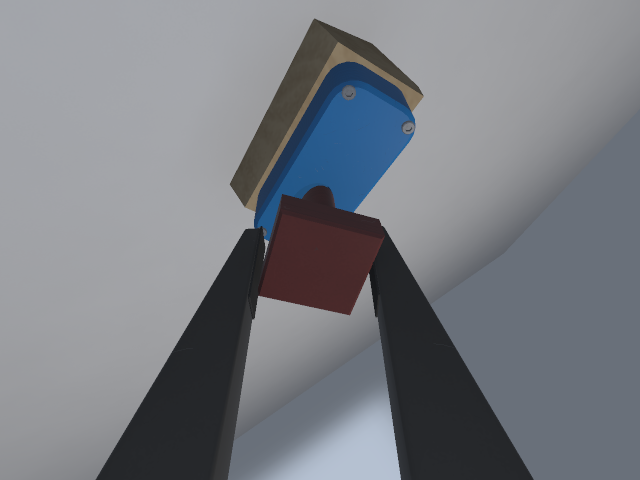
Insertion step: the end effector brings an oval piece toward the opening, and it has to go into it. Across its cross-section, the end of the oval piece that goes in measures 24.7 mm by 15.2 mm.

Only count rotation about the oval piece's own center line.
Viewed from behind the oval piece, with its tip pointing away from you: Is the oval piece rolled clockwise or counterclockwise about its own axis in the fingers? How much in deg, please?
clockwise, 18°
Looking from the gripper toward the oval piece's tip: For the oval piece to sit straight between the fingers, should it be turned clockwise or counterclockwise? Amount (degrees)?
counterclockwise, 18°
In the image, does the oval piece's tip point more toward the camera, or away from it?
away
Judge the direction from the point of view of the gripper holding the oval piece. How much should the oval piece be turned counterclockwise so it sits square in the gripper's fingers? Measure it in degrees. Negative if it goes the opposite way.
18
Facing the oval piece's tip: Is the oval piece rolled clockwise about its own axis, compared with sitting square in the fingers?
no
